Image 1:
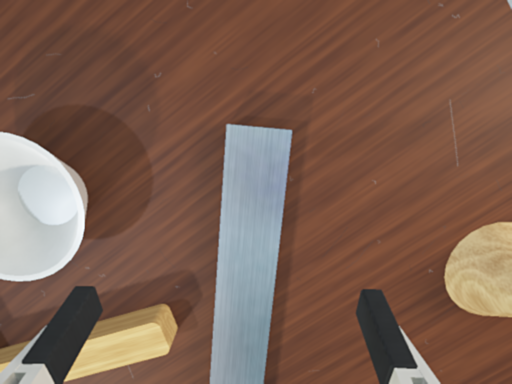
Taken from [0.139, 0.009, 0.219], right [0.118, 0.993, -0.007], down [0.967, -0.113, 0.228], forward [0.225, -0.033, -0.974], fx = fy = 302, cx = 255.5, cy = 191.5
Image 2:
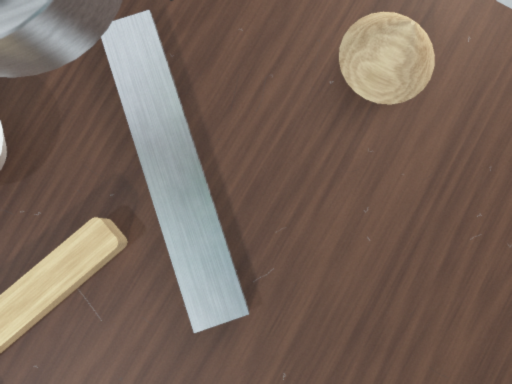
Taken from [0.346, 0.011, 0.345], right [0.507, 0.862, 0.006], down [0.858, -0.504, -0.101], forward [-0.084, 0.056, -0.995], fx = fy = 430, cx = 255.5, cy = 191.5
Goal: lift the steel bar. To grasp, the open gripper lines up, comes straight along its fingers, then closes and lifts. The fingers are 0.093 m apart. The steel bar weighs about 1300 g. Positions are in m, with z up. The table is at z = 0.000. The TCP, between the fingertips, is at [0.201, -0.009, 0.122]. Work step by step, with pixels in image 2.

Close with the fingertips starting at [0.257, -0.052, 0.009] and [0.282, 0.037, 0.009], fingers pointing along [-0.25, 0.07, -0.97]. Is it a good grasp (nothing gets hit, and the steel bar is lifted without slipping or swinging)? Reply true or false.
Open fingertips: [126, 177] and [241, 148]
Their height above the table: 0.009 m
Way in: clear.
The fingers overlap it by 0.008 m from their tips.
Width at the pads: 0.044 m
Once gripped, the pads press on it head-on.
Weight: about 1300 g
Center of mass: [172, 166]
The pads can hold that.
Answer: true
